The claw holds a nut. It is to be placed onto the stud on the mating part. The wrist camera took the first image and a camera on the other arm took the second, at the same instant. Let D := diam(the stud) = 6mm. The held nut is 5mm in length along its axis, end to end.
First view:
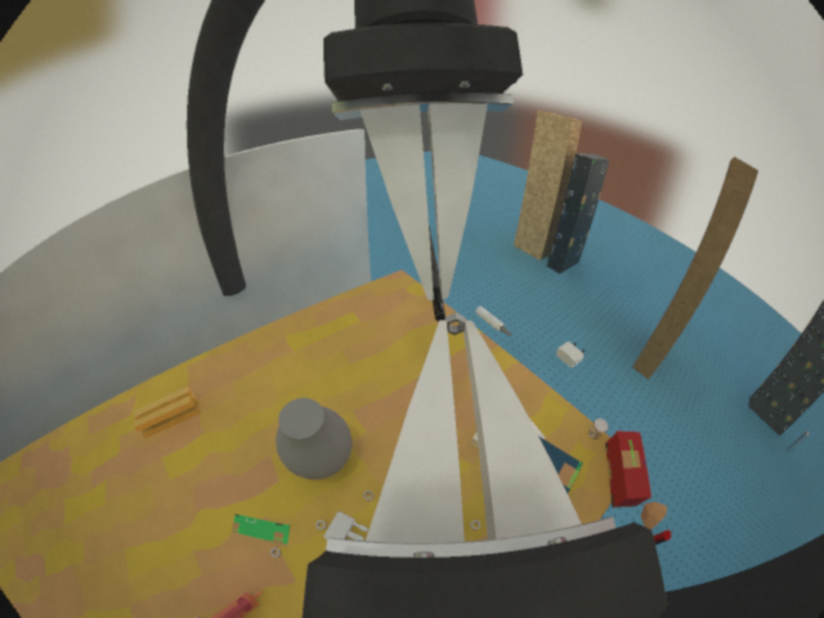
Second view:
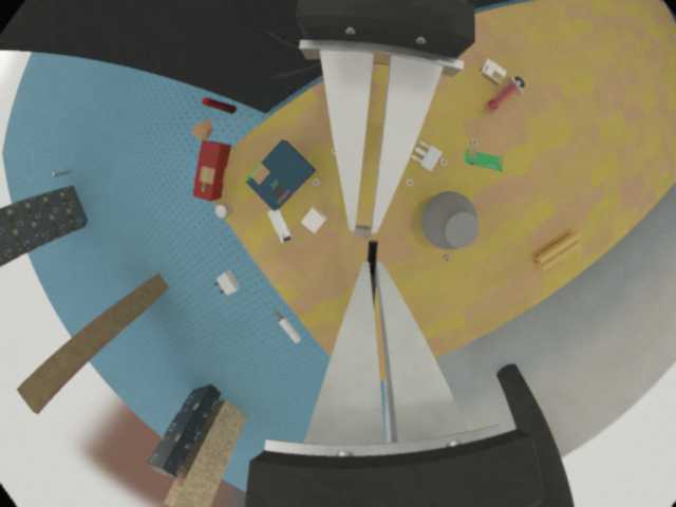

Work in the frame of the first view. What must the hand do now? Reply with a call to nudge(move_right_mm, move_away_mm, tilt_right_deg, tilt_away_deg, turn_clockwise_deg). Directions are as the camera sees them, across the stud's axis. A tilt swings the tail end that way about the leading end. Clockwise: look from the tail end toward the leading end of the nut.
nudge(-6.8, -0.3, 3, 3, 0)
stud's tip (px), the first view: (440, 318)
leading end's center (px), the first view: (454, 320)
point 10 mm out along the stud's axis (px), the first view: (442, 331)
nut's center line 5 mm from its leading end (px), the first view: (455, 327)
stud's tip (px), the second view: (373, 241)
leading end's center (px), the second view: (362, 235)
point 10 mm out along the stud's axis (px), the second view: (374, 225)
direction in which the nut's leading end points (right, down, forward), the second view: [-0.10, 0.92, 0.38]
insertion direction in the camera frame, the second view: [-0.03, 0.94, 0.35]
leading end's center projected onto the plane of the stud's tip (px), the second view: (362, 241)
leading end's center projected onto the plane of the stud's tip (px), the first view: (453, 316)

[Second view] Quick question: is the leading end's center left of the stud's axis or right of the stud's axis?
left

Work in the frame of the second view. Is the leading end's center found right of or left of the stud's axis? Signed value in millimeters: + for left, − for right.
6.7
